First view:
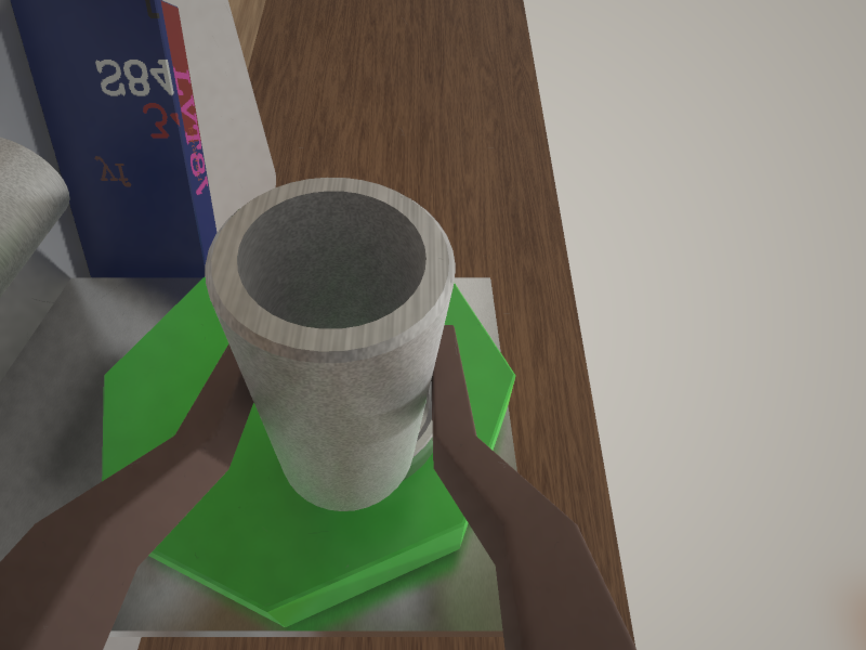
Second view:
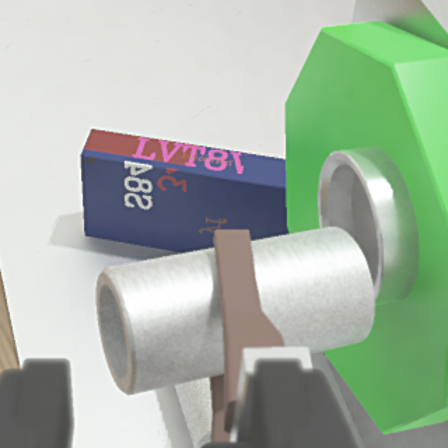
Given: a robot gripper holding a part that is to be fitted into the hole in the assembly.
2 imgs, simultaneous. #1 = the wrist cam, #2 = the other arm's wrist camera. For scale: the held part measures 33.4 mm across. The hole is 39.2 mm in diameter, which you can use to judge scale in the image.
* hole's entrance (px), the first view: (362, 397)
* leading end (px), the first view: (348, 442)
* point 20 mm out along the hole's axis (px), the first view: (355, 355)
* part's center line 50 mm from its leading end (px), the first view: (339, 329)
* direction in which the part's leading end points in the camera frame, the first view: [-0.09, 0.57, 0.81]
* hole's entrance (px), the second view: (347, 229)
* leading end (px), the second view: (342, 284)
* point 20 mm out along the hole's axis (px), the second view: (284, 239)
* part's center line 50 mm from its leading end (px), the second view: (178, 318)
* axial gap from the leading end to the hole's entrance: 8.9 mm
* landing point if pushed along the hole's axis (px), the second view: (371, 279)
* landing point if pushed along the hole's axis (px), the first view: (351, 457)
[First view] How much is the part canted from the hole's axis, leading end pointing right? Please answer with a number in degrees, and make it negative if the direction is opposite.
-4
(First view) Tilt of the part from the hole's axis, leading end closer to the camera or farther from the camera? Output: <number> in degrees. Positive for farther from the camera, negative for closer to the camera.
7
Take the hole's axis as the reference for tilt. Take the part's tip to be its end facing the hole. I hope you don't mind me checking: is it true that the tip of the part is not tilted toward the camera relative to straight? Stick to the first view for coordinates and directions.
Yes
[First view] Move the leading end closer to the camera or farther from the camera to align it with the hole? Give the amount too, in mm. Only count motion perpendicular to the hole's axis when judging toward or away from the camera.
farther, 17.9 mm
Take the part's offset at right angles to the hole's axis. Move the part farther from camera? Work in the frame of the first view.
Yes
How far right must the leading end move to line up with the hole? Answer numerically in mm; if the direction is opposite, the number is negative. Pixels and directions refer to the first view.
6.0
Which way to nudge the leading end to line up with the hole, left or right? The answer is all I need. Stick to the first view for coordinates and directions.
right
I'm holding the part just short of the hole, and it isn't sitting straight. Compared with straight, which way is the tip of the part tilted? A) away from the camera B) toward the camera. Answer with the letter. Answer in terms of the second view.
A
